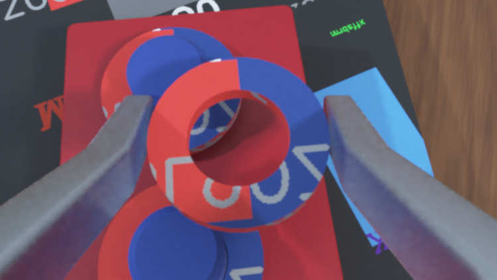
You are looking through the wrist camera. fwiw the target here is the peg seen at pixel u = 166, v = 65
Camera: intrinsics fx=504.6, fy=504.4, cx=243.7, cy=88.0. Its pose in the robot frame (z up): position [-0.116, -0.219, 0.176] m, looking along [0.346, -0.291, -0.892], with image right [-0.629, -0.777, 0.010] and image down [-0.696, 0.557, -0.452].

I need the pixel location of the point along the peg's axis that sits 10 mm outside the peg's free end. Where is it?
(161, 46)
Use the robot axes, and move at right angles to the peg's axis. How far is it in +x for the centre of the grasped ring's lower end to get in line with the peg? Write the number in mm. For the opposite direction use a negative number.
32.3
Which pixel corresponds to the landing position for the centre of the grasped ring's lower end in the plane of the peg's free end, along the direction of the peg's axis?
(238, 155)
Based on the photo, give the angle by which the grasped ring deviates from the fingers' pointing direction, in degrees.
47
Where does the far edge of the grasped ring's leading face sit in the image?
(224, 67)
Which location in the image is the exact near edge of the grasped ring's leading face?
(255, 231)
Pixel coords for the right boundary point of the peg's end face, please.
(200, 60)
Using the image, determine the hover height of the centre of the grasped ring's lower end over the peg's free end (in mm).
8.8
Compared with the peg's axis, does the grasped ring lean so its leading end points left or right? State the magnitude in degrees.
1° right
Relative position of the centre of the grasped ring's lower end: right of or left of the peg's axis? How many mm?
14.8 mm right
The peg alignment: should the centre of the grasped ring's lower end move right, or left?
Left
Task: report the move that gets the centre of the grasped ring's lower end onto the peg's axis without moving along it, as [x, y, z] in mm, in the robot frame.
[32.3, -0.7, 0.0]
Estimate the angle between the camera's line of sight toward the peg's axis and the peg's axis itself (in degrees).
30
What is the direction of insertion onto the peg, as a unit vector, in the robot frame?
[0.00, 0.00, -1.00]
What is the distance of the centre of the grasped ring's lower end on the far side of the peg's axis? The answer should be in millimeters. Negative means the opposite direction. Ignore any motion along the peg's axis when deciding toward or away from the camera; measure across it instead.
-28.7
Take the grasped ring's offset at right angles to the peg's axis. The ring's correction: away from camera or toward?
Away from the camera.
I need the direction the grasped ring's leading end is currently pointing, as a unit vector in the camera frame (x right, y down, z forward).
[0.01, 0.45, 0.89]
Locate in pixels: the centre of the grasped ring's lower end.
(238, 143)
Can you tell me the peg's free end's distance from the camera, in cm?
13.9 cm
